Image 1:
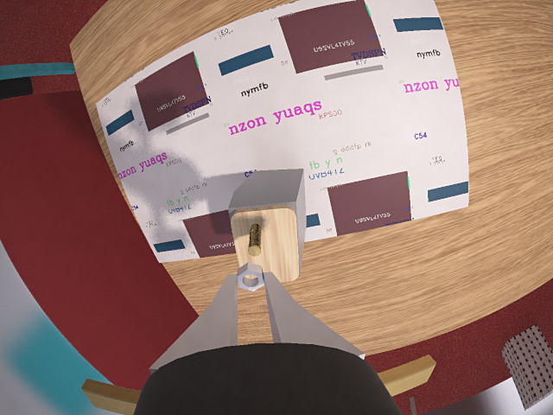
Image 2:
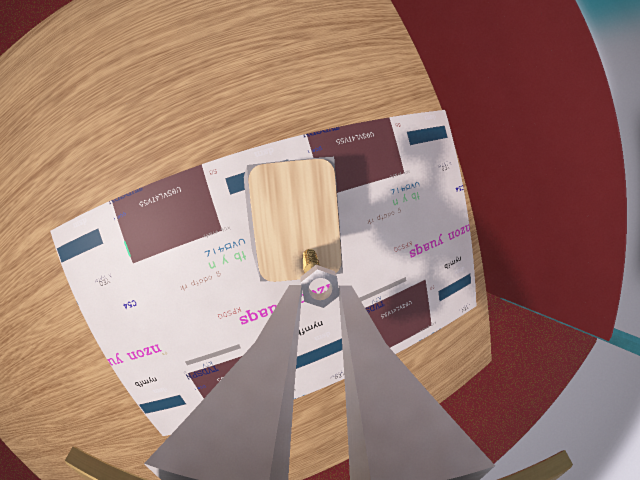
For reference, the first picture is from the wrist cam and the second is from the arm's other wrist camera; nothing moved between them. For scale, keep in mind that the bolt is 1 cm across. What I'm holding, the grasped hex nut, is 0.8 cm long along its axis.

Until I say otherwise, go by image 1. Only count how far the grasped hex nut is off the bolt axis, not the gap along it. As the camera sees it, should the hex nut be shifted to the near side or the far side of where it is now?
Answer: the near side

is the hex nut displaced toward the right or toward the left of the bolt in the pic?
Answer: toward the left

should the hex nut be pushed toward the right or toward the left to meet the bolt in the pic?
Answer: toward the right

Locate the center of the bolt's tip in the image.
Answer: (254, 251)

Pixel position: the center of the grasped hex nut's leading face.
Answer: (251, 272)

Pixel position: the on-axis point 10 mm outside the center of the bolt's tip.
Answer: (254, 258)

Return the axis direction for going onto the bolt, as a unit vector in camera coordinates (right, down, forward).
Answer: [-0.05, -0.38, 0.92]

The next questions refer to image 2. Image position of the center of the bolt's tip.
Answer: (312, 271)

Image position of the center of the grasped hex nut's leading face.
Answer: (319, 283)

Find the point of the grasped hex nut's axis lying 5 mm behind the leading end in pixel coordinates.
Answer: (319, 286)

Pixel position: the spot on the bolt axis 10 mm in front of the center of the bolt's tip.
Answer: (313, 276)

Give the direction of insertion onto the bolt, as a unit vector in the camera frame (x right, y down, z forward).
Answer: [-0.08, -0.17, 0.98]

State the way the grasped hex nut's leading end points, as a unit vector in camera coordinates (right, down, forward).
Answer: [-0.08, -0.17, 0.98]

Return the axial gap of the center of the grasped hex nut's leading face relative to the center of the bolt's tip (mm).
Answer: 24.7 mm

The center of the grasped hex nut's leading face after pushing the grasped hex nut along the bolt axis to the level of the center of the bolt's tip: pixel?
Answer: (315, 268)

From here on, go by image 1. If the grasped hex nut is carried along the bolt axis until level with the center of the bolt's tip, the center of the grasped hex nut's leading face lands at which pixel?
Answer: (252, 252)
